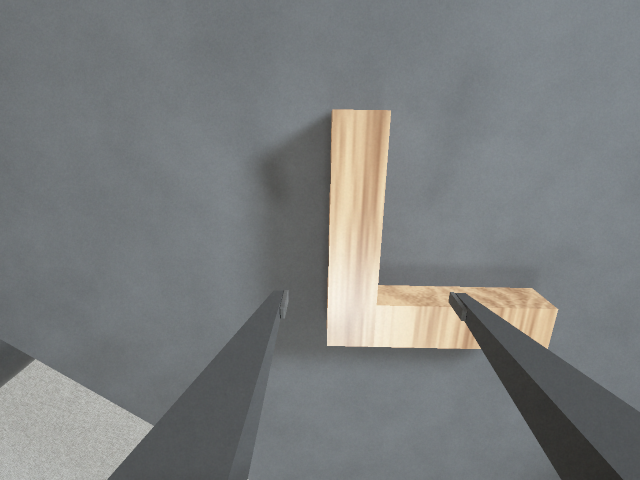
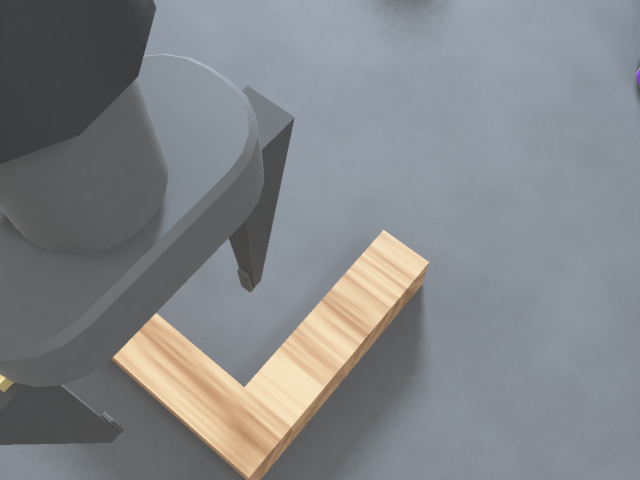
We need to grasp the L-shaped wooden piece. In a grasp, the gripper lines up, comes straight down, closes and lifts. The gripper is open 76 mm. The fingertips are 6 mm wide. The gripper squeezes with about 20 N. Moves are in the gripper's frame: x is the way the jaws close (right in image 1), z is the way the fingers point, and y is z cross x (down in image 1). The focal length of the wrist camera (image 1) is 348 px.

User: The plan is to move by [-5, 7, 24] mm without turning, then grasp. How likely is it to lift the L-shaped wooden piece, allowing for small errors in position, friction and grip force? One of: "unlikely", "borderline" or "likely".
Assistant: unlikely

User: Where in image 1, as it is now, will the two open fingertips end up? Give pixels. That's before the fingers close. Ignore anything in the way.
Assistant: [284, 285] and [423, 286]
